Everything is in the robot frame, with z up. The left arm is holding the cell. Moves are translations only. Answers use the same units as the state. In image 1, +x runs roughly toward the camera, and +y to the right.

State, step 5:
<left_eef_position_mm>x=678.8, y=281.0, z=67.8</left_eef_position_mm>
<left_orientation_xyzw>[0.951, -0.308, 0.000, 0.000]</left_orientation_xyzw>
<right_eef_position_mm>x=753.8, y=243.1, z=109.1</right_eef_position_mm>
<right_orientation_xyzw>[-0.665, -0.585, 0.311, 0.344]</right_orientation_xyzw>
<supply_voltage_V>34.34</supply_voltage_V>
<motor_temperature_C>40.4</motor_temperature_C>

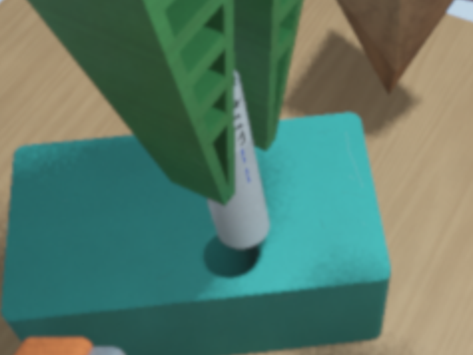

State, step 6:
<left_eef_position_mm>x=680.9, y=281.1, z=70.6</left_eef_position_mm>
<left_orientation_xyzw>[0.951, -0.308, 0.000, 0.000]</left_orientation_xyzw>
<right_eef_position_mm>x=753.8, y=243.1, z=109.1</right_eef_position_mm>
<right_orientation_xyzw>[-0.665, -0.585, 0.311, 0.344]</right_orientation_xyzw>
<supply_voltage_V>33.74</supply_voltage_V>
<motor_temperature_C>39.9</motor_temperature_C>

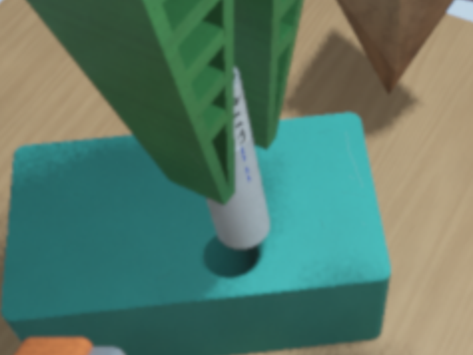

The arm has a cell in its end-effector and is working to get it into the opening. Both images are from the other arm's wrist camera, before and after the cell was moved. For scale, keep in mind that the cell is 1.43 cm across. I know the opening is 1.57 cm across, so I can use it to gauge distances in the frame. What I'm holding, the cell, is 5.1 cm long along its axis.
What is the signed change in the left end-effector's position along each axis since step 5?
x=2.1, y=0.1, z=2.8

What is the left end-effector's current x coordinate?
680.9

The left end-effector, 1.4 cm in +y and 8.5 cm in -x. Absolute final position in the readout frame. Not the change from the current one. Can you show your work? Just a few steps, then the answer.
Now at x=680.9, y=281.1, z=70.6
Move by x=-85.0, y=14.0, z=0.0
x: 680.9 - 85.0 = 595.9
y: 281.1 + 14.0 = 295.1
z: 70.6 + 0.0 = 70.6
Answer: x=595.9, y=295.1, z=70.6
